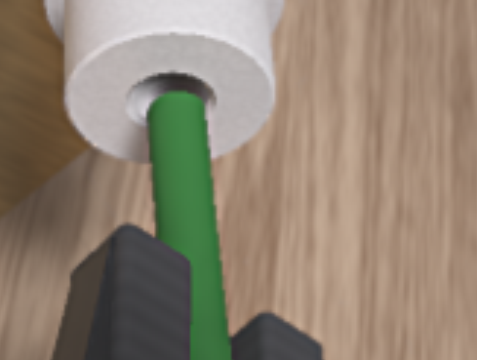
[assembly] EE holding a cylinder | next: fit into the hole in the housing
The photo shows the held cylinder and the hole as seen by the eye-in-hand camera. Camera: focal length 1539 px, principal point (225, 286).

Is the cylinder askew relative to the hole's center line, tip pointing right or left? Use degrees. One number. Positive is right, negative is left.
-1

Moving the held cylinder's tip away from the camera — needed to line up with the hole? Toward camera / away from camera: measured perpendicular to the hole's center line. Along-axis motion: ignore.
yes

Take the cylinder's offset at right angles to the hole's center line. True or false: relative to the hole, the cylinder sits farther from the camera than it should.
False

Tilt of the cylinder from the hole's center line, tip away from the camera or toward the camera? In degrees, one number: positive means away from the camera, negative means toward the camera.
2

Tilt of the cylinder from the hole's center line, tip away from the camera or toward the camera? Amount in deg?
2° away
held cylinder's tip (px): (176, 112)
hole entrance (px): (170, 102)
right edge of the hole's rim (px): (209, 100)
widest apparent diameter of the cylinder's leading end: 59 px
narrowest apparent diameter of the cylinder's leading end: 40 px
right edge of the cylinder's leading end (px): (205, 110)
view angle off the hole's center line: 50°
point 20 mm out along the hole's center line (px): (179, 264)
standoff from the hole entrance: 2.4 mm
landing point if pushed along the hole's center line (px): (175, 94)
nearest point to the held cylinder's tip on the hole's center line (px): (171, 121)
